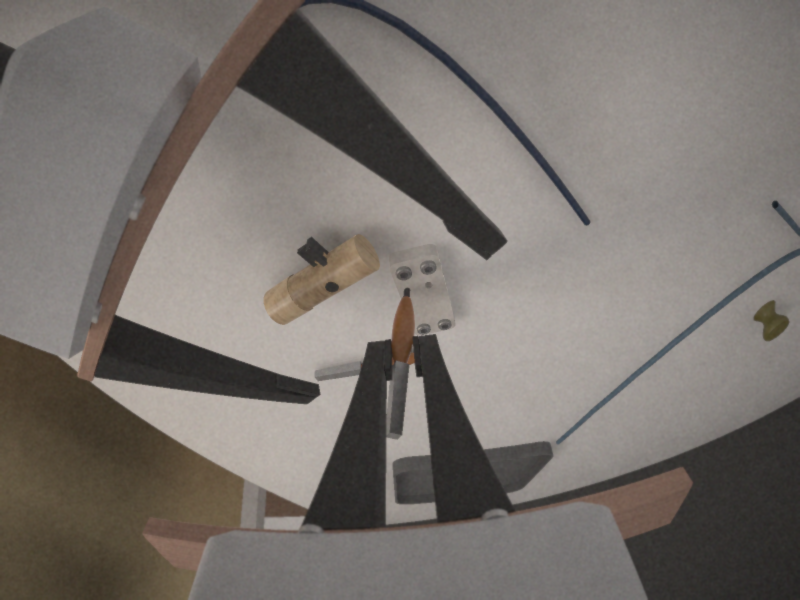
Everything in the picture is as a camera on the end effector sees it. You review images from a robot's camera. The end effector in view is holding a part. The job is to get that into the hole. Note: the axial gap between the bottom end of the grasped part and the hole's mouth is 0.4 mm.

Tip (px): [407, 290]
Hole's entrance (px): [428, 285]
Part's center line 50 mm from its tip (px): [397, 397]
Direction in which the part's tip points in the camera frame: [0.08, -0.75, 0.65]
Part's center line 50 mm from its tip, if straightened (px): [418, 395]
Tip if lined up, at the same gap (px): [428, 285]
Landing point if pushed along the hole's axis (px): [407, 289]
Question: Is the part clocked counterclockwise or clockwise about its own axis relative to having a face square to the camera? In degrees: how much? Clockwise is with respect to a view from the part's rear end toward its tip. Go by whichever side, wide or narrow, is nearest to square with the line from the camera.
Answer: Hard to tell from this view: probably between 36° clockwise and 3° counterclockwise. A closer look or another angle would help.
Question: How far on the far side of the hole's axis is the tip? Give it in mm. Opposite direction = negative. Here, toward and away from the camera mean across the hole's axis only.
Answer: 0.9
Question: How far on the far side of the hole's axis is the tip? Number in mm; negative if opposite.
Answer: 0.9
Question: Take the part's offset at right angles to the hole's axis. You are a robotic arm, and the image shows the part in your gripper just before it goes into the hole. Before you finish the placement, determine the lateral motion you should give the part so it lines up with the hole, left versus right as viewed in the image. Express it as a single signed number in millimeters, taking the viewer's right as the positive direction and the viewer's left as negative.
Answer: +9.3 mm
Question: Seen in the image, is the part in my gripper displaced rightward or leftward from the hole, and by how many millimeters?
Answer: Leftward, 9.3 mm
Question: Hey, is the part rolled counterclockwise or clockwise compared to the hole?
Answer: Clockwise
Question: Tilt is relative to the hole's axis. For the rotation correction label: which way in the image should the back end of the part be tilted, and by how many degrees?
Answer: Right, 9°
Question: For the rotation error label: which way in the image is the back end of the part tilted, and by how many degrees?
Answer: Left, 9°
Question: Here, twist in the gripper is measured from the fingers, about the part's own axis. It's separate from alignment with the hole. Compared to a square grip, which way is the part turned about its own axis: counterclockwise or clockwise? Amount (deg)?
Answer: Hard to tell from this view: somewhere between 61° clockwise and 22° clockwise. I'd look again from closer, or from another side.
